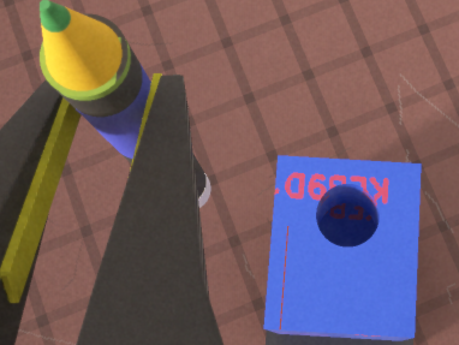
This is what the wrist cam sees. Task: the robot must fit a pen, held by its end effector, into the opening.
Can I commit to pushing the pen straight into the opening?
Not yet. Tilt the pen's tail end 3° to the left, pivoting on its bottom. Move the pen 34.6 mm to the right. Then guide it straight in.
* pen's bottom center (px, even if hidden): (189, 189)
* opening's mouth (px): (347, 215)
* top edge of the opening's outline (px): (348, 183)
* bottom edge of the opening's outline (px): (347, 247)
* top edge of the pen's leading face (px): (190, 173)
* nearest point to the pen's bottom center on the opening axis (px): (348, 191)
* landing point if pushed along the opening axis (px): (211, 214)
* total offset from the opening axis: 34.6 mm
